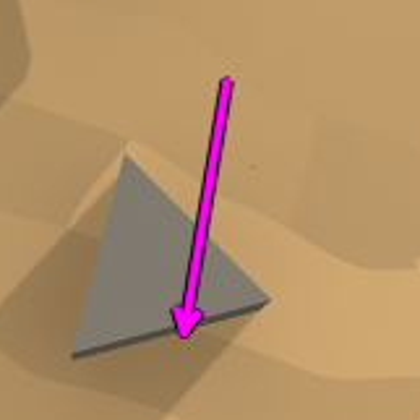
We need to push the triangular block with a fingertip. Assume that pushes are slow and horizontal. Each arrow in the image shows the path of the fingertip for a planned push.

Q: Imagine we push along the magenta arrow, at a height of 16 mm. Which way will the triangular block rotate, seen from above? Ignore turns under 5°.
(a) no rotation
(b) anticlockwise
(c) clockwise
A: c
